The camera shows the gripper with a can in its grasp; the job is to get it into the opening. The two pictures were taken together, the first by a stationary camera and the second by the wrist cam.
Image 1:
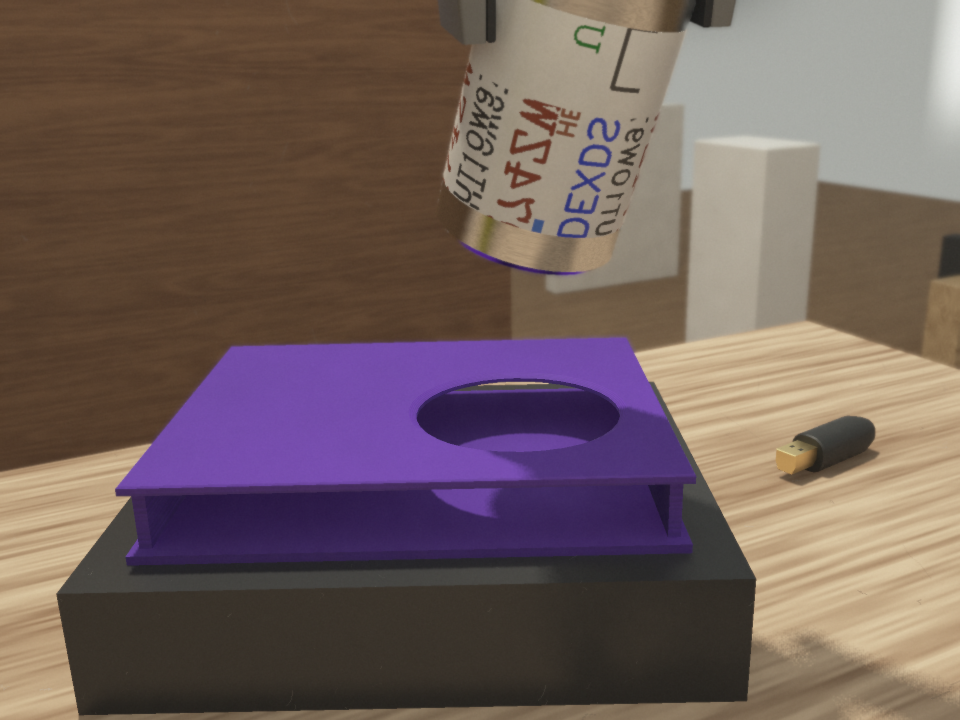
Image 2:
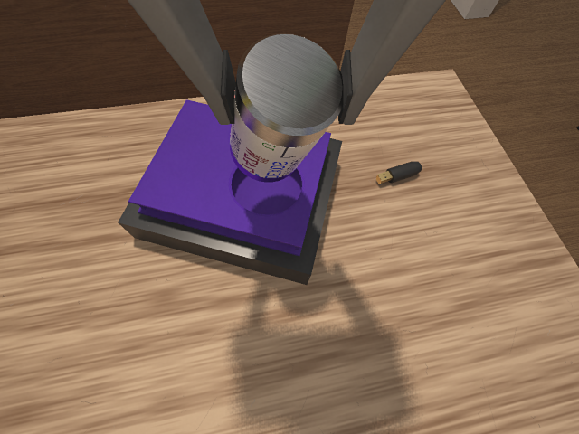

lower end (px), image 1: (523,235)
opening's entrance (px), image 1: (517,407)
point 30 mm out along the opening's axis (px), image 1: (516,298)
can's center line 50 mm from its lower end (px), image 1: (579,30)
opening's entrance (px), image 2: (266,182)
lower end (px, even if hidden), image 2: (266,148)
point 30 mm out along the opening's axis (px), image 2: (266,158)
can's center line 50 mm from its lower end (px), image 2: (283,106)
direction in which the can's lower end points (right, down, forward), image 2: [-0.22, 0.17, 0.96]
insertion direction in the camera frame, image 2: [-0.04, 0.44, 0.89]
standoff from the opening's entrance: 47.0 mm
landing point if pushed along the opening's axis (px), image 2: (267,187)
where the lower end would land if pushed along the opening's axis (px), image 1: (525,414)
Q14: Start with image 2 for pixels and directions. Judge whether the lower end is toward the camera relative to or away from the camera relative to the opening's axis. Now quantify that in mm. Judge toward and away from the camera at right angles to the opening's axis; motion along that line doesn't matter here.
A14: toward, 5.0 mm
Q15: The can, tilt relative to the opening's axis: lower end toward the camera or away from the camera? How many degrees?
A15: away, 16.6°
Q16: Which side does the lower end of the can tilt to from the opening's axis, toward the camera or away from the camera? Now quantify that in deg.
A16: away, 16.6°
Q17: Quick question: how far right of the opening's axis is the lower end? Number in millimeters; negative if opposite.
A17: 0.2
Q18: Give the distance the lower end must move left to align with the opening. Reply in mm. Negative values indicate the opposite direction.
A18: 0.2
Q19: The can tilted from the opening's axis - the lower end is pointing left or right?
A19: left
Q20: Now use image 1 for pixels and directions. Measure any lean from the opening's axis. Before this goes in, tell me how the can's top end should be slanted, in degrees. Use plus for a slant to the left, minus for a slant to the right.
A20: +14.7°
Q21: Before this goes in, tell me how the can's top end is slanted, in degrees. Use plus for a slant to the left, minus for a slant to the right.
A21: -14.7°
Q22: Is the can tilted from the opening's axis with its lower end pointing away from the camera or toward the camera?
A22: away
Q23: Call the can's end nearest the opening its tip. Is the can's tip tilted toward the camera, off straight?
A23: No.
